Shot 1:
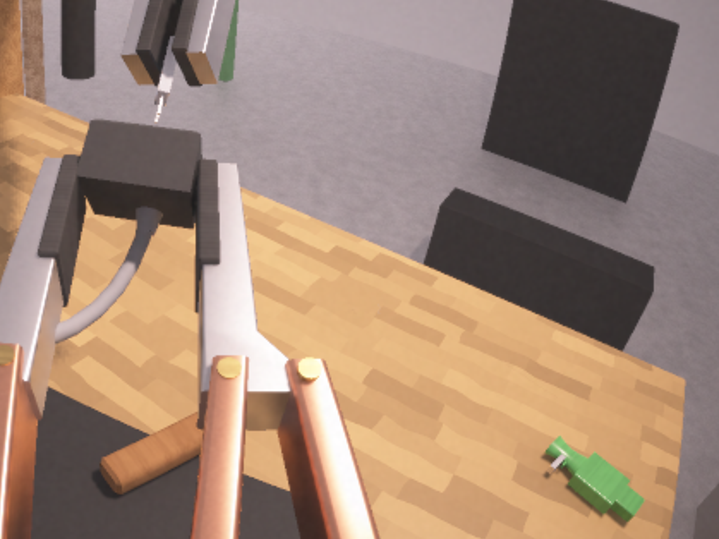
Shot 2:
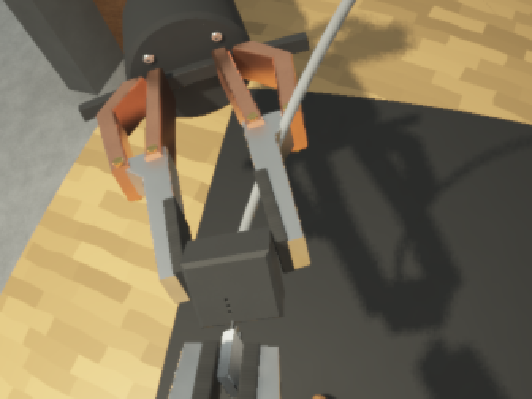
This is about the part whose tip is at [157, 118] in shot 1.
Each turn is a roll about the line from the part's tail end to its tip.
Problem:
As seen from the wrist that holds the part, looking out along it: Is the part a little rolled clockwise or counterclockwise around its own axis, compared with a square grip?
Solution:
counterclockwise
